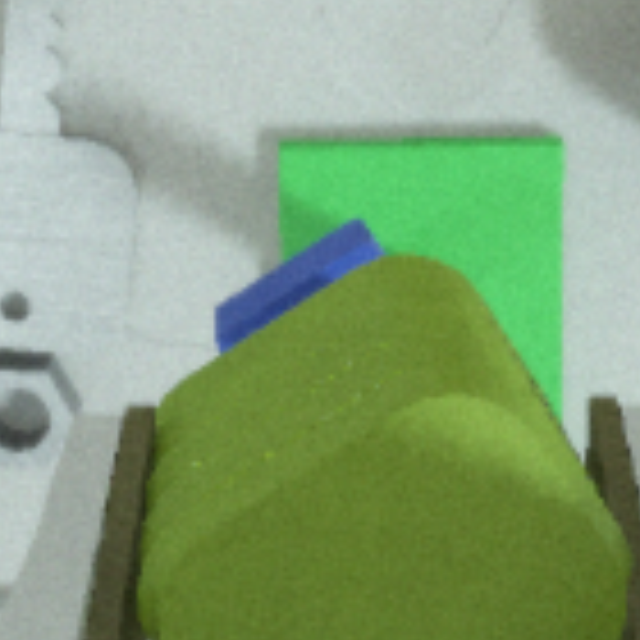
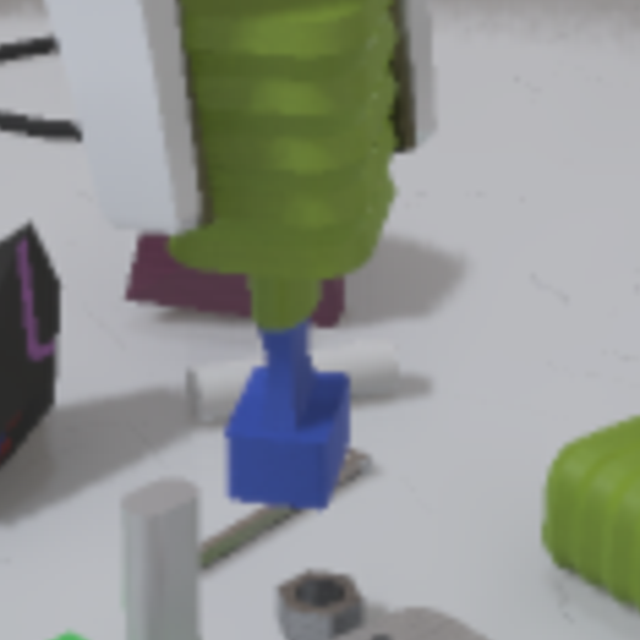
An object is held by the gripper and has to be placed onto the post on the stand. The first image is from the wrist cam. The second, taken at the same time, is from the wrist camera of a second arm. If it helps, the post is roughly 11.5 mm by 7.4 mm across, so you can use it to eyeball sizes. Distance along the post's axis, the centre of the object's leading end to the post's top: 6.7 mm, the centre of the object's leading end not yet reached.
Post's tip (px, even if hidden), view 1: x=410, y=440
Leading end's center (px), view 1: x=320, y=315
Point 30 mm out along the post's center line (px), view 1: x=418, y=572
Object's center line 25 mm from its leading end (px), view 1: x=341, y=397
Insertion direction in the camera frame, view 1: [-0.01, -0.20, 0.98]
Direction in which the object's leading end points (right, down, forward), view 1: [-0.10, -0.15, 0.98]
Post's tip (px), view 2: x=160, y=496
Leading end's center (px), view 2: x=290, y=470
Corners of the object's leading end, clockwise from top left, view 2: x=256, y=430, x=351, y=439, x=326, y=512, x=226, y=501
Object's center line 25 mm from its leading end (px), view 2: x=286, y=305
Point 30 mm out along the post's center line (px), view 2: x=155, y=293
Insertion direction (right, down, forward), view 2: [-0.02, 0.90, 0.43]
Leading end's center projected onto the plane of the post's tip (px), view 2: x=290, y=514
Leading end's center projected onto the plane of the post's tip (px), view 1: x=322, y=293

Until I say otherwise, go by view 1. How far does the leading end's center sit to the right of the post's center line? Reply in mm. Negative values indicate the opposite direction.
-8.9

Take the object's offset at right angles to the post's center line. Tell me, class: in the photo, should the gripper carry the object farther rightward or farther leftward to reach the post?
It should carry it farther rightward.

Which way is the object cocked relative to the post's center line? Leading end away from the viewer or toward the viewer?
Away

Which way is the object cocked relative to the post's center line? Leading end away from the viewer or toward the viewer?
Away

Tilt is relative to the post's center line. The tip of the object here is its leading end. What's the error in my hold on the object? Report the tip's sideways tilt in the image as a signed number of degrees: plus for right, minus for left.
-5°

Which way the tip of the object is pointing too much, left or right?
It points too much to the left.

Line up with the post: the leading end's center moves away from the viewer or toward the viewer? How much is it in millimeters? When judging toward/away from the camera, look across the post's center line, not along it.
15.9 mm away

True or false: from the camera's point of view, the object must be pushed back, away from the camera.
True

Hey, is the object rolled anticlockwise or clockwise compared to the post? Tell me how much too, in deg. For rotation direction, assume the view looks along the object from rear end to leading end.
31 deg anticlockwise

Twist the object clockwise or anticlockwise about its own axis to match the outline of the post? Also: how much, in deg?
31 deg clockwise

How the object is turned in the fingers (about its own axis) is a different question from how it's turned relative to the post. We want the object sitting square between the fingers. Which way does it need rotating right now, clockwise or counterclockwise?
It needs rotating clockwise, by 31°.

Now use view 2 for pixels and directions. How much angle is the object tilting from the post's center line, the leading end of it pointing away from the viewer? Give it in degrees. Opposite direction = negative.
5

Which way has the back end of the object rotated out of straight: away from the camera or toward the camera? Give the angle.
Toward the camera, 5°

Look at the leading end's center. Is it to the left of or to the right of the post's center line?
Right

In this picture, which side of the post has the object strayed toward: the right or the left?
It has strayed toward the right.
